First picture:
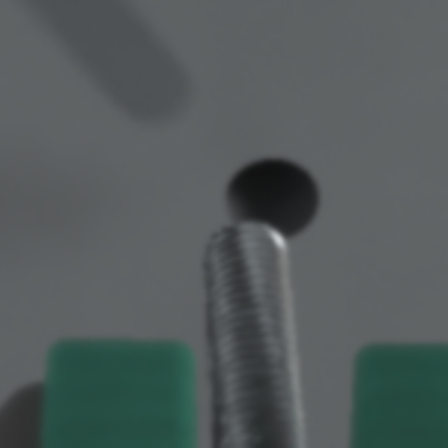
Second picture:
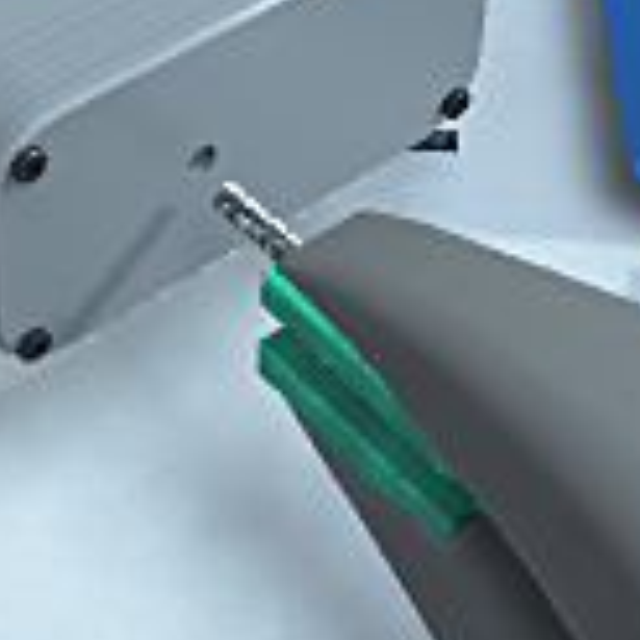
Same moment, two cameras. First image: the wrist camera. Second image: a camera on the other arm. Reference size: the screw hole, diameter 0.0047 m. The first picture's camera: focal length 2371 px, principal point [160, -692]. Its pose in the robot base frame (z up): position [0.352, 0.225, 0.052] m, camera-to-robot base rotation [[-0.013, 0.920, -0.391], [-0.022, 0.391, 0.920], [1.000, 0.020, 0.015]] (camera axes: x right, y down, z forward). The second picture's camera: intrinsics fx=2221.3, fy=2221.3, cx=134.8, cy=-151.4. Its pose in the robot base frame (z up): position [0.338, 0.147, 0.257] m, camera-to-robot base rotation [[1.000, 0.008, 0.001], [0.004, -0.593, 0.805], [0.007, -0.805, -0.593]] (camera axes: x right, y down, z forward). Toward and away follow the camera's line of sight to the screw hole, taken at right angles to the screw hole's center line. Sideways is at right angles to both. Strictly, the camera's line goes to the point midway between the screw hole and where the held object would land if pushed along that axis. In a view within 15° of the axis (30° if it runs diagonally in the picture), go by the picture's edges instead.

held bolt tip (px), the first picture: [244, 254]
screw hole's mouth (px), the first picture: [272, 199]
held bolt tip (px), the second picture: [223, 194]
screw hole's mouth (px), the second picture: [202, 162]
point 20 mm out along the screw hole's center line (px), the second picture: [307, 255]
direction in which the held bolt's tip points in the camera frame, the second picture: [-0.61, -0.47, 0.64]
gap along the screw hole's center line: 4.8 mm
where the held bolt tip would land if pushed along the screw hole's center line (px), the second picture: [199, 172]
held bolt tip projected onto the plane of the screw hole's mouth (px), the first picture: [240, 191]
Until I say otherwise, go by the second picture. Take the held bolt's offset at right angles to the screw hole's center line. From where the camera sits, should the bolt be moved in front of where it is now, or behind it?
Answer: in front
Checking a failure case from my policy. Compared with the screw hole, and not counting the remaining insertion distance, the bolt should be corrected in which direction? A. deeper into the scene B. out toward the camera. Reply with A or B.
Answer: B
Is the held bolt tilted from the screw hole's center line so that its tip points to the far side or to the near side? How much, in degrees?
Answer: 0°
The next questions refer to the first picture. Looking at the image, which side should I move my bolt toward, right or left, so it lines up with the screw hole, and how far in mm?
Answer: Right, 1.5 mm
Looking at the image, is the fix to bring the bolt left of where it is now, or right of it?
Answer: The fix is to bring it right.
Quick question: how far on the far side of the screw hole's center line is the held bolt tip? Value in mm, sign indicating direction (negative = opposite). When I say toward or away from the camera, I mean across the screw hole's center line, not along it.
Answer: -0.6
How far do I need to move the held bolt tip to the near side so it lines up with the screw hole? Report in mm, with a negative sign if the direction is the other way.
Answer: -0.6
